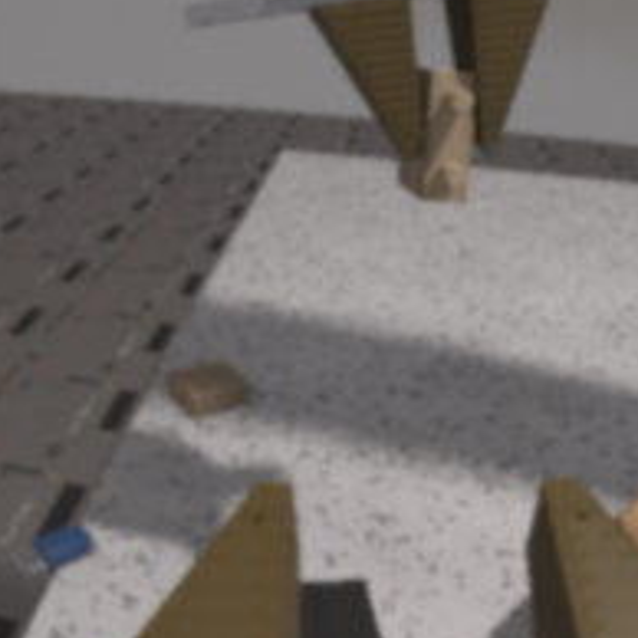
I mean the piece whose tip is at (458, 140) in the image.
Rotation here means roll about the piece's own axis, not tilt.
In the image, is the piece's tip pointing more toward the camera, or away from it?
Toward
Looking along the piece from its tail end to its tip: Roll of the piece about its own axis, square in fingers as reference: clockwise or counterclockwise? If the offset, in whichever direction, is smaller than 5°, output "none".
Counterclockwise
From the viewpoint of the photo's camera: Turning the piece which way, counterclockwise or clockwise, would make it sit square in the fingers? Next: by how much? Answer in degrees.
Counterclockwise, 12°
